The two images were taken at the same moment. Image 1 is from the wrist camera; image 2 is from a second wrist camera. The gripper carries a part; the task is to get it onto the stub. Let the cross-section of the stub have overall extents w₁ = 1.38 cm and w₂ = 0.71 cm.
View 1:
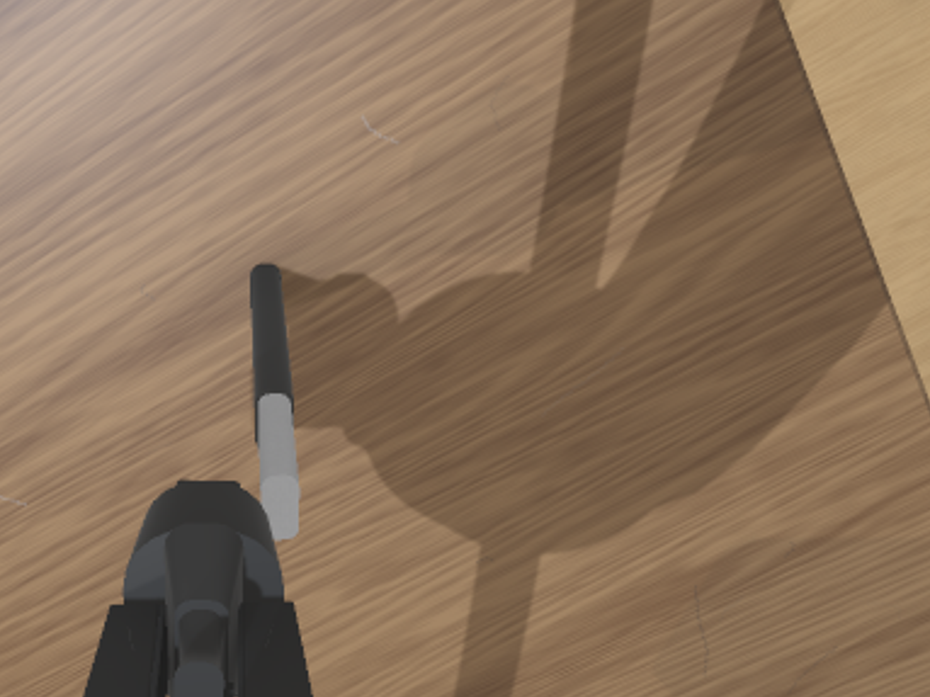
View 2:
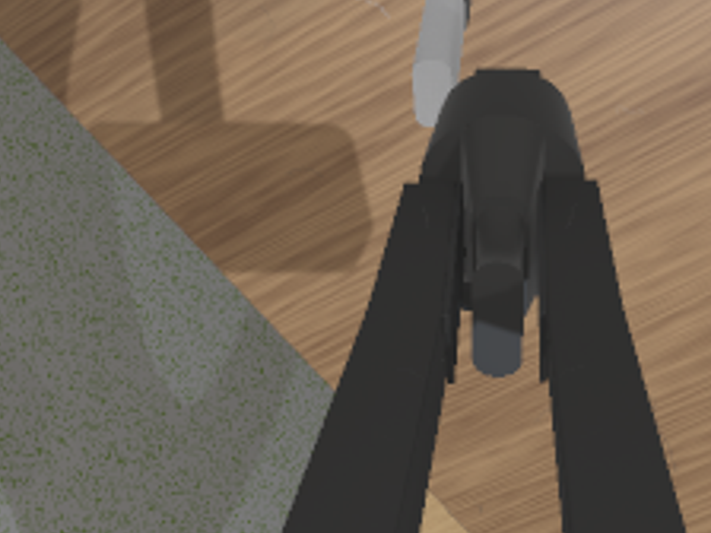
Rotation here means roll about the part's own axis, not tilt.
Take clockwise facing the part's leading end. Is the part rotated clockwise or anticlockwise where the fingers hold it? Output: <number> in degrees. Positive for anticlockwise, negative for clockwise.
2
